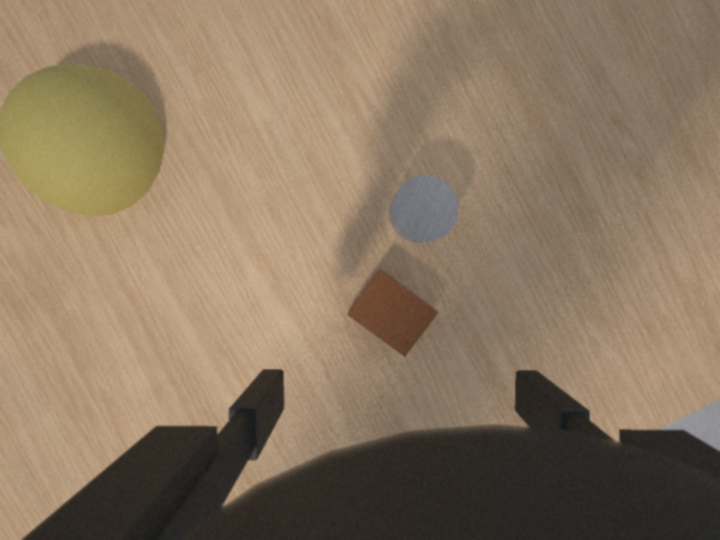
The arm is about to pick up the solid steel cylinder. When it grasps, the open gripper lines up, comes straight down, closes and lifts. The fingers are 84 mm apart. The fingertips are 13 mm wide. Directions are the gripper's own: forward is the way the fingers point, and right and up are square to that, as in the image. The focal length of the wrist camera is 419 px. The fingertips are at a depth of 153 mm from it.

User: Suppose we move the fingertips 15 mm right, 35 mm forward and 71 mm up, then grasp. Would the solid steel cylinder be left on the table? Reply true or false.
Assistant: false
